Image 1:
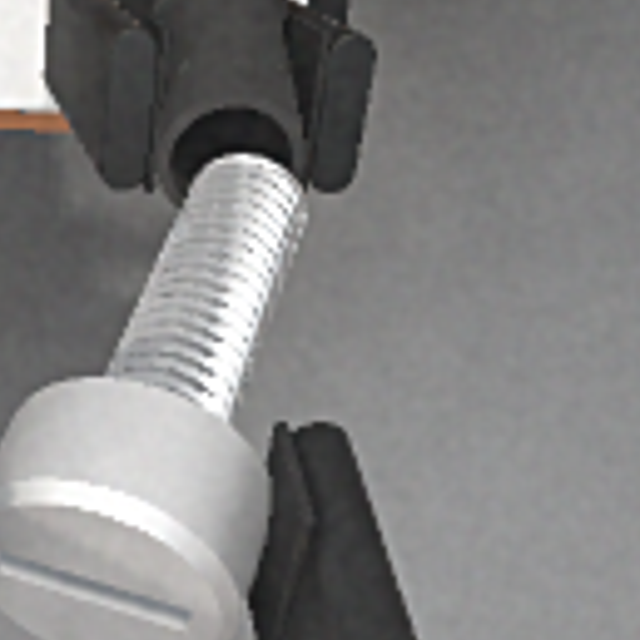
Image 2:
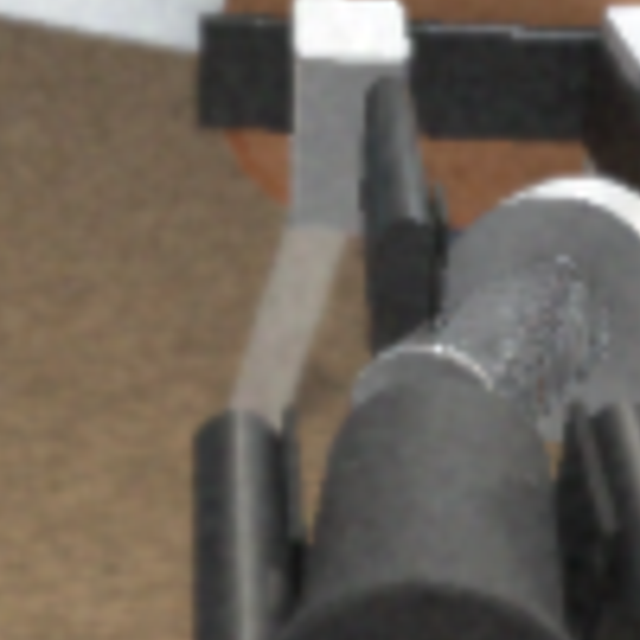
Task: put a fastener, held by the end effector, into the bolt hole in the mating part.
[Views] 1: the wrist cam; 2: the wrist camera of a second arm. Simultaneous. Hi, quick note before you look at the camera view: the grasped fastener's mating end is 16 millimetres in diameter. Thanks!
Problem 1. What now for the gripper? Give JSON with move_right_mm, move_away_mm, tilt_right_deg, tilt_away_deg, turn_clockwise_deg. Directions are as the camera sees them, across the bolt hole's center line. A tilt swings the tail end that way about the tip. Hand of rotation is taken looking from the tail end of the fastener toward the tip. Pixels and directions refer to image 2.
{"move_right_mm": 1.7, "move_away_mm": 0.7, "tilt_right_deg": -17, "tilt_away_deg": -8, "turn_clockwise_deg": 0}
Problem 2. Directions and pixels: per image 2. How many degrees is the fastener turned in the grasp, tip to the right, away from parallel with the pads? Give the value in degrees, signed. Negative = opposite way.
-22.0
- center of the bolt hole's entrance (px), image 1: [230, 162]
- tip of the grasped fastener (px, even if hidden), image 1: [248, 202]
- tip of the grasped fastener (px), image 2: [422, 425]
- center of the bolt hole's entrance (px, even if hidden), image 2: [436, 482]
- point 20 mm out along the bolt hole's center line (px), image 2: [441, 394]
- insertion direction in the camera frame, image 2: [-0.13, 0.46, -0.88]
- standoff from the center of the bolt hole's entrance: 10.8 mm
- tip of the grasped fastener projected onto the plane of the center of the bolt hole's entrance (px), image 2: [418, 474]
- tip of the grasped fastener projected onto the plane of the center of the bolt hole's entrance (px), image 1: [243, 158]
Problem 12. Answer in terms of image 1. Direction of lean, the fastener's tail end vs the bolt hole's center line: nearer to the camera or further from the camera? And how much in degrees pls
further, 2.6°
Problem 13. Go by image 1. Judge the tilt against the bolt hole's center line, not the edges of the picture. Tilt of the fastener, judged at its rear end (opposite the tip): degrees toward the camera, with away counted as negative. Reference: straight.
-2.6°
